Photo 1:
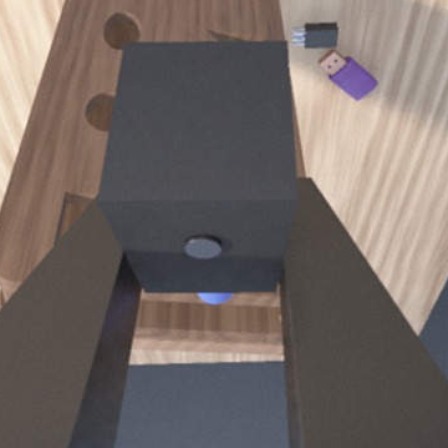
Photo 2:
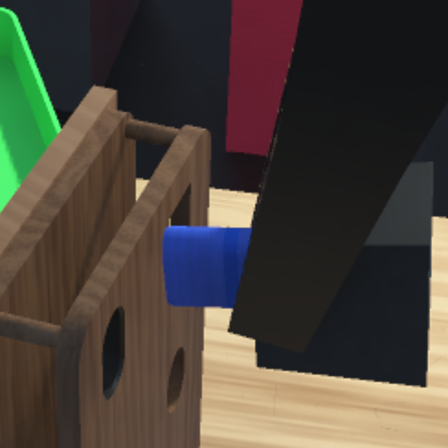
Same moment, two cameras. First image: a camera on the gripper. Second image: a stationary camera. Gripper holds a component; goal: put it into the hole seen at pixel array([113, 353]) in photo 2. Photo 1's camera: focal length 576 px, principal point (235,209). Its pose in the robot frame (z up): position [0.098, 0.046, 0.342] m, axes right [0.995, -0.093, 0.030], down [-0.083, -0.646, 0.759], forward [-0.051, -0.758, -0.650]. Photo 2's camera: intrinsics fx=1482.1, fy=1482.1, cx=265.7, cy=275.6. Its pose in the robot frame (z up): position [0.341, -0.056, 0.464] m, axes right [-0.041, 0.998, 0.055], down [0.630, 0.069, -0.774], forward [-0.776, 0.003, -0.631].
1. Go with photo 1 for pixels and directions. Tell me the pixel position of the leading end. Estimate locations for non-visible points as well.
(216,270)

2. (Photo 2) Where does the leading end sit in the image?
(168,266)

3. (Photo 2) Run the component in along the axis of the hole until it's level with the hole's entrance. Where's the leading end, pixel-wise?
(129,257)

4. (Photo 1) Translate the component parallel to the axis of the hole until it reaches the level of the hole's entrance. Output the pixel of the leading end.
(212,289)

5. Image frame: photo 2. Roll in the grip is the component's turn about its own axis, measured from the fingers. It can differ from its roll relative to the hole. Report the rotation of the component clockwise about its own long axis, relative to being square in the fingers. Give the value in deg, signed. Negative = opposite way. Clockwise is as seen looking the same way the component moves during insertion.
0

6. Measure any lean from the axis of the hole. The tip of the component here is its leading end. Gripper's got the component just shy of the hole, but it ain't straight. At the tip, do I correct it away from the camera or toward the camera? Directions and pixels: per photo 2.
Away

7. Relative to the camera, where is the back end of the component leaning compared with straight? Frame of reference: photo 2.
Away from the camera

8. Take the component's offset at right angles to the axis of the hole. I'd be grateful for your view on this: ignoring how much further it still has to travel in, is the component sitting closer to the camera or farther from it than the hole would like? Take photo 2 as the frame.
closer

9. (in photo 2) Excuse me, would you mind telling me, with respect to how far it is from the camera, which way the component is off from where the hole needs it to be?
Too near the camera

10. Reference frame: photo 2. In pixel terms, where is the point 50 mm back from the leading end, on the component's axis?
(393,273)

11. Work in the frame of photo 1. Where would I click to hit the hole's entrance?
(247,234)

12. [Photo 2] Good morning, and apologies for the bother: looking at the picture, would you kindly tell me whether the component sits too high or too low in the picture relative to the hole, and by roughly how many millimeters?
Too high, by 21.7 mm

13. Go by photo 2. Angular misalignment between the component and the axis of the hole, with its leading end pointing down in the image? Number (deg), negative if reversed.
+11

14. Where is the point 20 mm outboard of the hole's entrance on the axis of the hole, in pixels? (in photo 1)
(260,188)

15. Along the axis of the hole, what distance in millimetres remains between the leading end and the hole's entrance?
9.0 mm

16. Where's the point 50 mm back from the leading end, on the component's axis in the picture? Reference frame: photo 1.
(204,142)

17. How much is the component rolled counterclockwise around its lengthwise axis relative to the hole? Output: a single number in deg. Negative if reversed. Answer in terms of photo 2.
-2

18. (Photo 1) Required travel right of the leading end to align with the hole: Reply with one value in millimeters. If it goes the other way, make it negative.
+6.0
